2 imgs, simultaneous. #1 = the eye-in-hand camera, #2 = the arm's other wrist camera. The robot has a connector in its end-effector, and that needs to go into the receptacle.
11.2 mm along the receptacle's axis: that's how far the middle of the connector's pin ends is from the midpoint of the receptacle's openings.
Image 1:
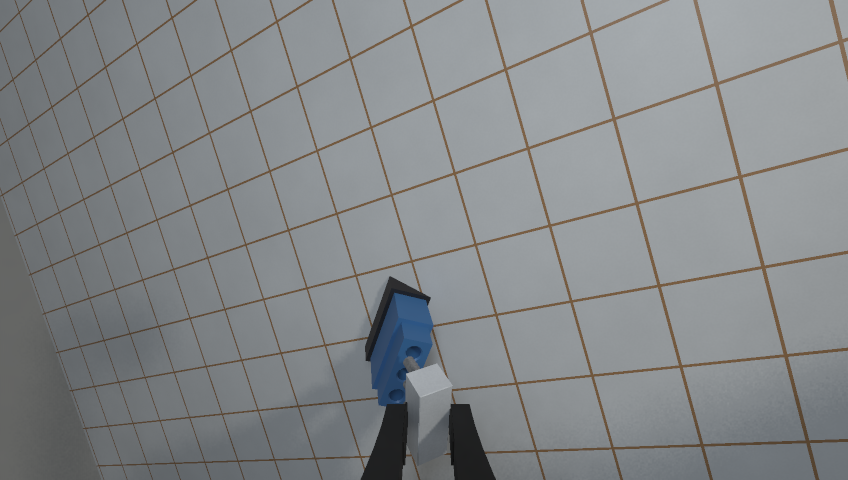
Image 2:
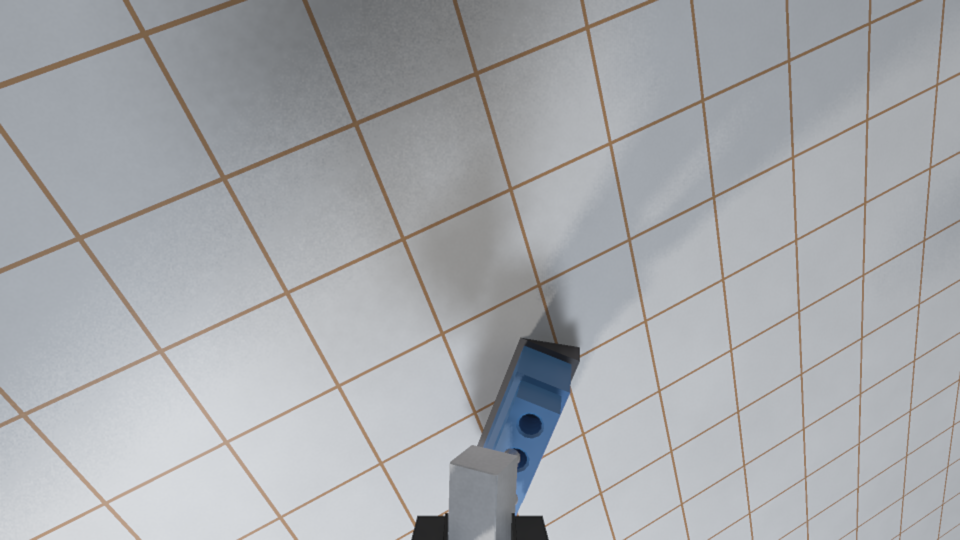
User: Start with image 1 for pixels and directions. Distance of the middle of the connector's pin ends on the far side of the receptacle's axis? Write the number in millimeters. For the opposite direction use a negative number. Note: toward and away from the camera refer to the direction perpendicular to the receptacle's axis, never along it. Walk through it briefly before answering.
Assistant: Image 1: leading end at (408, 382), receptacle at (405, 375)
Image 2: leading end at (510, 497), receptacle at (515, 459)
Let g be the gap along the axis, d the offset away from image 1's camera, and s the offset to the right in image 1
s ≈ 0.8 mm
In image 1 it looks 3.2 mm out along the axis: 0.64 g + 0.77 d = 3.2
In image 2 it looks 10.2 mm out along the axis: 0.5 g - 0.83 d + 0.24 s = 10.2
Solving: g = 11.3 mm, d = -5.2 mm
Answer: -5.2
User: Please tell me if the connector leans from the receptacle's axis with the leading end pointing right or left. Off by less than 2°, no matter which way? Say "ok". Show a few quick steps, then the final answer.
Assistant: Leading end at (408, 382)
20 mm back along its center line: (429, 419)
If it were straight, that would be at (414, 419)
The difference has a component of 15.3 px right
At about 2.66 px/mm, that's 15.3 / 2.66 = 5.8 mm
Its back end leans asin(5.8 / 20) = 17° that way, so its leading end points left
Answer: Left
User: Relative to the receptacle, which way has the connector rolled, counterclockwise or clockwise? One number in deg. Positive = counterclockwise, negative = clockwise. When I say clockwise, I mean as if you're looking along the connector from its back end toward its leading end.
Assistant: 19
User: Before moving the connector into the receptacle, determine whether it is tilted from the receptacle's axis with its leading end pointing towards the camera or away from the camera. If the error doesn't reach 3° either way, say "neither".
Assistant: Towards
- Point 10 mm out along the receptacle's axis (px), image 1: (407, 390)
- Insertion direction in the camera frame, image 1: [-0.16, -0.37, 0.92]
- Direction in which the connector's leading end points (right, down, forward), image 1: [-0.45, -0.41, 0.79]
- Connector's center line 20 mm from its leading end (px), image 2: (478, 532)
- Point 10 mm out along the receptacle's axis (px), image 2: (511, 478)
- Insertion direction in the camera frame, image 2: [0.16, -0.22, 0.96]
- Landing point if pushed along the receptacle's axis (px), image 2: (514, 475)
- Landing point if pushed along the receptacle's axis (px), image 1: (405, 365)
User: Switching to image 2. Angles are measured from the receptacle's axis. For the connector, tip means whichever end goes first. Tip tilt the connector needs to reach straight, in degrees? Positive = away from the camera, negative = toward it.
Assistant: -2°
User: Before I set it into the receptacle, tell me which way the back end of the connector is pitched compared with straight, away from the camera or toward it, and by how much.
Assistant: Toward the camera by 2°
